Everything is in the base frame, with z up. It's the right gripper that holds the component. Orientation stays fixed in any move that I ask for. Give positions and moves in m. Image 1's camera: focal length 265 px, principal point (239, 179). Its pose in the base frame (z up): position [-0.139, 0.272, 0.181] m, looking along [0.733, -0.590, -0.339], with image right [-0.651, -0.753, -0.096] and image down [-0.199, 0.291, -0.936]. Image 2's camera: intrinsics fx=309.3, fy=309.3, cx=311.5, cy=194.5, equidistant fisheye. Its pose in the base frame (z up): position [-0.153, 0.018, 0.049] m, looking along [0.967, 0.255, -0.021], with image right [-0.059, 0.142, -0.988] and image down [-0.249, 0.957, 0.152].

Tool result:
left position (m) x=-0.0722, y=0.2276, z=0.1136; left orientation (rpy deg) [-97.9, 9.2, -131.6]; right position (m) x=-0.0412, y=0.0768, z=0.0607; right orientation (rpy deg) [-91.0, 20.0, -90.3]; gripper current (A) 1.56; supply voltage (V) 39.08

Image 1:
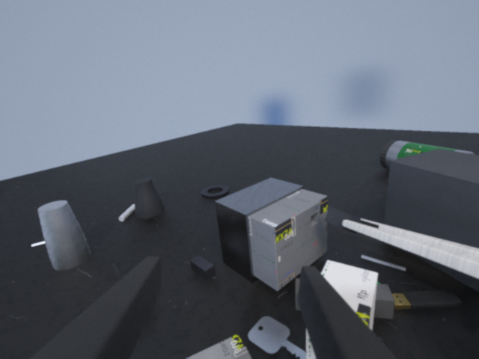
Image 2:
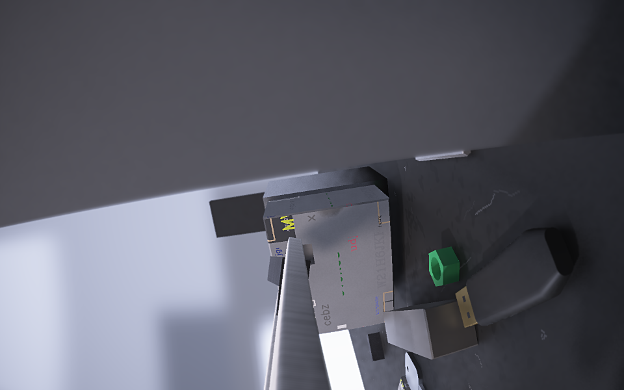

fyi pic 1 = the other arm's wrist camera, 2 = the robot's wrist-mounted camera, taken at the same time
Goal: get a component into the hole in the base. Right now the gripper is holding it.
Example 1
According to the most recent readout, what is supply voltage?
39.08 V
